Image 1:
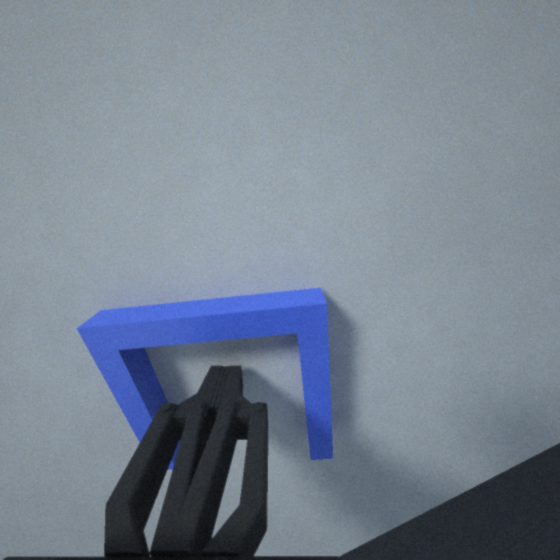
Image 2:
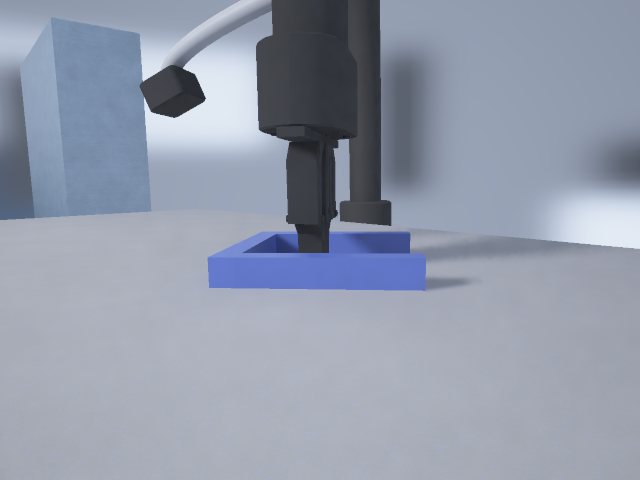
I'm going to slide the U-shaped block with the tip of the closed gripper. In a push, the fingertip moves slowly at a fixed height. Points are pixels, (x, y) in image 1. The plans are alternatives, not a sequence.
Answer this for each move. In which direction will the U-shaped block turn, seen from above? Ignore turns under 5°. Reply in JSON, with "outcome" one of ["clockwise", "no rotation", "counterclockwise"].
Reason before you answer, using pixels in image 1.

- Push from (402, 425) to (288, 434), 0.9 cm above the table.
Center of mass: (222, 373)
Looking along the push, its line passes 5.8 cm left of the center of mass.
Pushing on the left turns it clockwise.
Answer: {"outcome": "clockwise"}

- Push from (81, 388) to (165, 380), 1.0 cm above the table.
Center of mass: (222, 373)
Looking along the push, its line passes 0.1 cm right of the center of mass.
That leaves almost no lever to turn it.
Answer: {"outcome": "no rotation"}

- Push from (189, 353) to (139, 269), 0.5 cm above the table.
Center of mass: (222, 373)
Looking along the push, its line passes 1.5 cm left of the center of mass.
Pushing on the left turns it clockwise.
Answer: {"outcome": "clockwise"}
